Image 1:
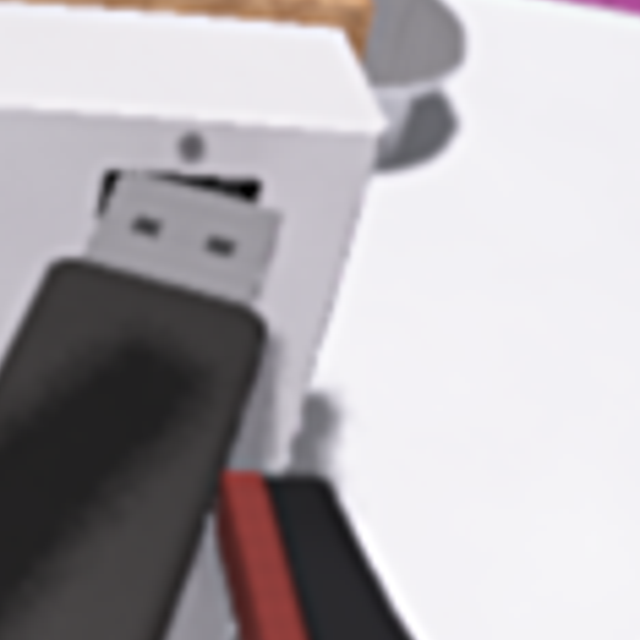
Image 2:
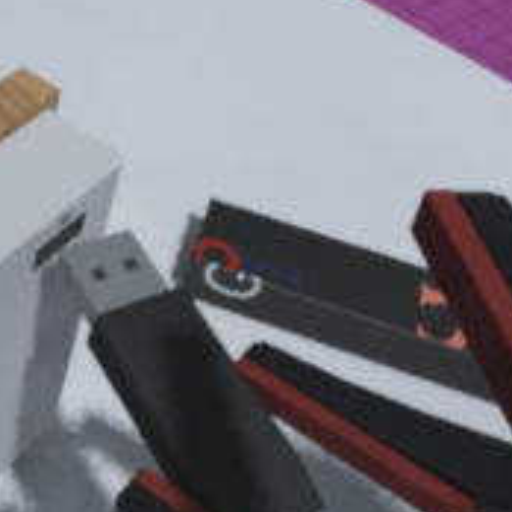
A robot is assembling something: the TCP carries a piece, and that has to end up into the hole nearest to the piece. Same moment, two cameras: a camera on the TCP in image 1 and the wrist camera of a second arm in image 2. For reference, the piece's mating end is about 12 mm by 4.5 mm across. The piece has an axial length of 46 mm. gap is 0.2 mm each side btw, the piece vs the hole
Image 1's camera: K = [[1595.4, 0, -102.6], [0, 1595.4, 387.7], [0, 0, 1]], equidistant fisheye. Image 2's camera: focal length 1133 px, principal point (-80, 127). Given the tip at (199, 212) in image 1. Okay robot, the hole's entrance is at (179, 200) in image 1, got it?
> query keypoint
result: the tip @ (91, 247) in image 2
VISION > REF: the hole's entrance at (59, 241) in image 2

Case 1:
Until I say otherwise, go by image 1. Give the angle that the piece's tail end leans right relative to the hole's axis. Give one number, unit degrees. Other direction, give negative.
-23
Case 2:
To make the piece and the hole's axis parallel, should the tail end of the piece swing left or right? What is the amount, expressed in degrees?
23° right
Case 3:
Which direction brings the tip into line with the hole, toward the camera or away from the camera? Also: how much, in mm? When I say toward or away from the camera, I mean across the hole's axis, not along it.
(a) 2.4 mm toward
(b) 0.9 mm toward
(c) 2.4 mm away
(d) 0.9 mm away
c
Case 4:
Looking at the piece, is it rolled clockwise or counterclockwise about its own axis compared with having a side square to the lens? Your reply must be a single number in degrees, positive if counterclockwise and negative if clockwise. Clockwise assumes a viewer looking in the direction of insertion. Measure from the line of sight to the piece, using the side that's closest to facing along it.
+10
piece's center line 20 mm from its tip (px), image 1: (121, 400)
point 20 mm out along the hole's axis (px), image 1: (221, 373)
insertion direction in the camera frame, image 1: [0.00, -0.66, 0.75]
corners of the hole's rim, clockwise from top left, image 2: (36, 251), (86, 209), (81, 231), (31, 273)
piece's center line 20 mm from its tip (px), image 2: (164, 361)
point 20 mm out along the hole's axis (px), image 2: (170, 318)
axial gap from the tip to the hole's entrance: 5.3 mm
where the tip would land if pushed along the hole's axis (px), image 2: (63, 228)
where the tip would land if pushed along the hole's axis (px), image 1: (188, 170)
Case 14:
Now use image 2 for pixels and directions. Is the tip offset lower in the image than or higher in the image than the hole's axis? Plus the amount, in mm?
1.9 mm higher
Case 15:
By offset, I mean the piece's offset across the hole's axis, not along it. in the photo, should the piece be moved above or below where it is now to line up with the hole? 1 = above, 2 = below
2
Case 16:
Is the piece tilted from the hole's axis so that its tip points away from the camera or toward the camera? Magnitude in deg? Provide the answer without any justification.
10° away
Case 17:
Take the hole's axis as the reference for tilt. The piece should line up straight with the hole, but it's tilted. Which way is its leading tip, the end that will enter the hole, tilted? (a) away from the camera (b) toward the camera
a
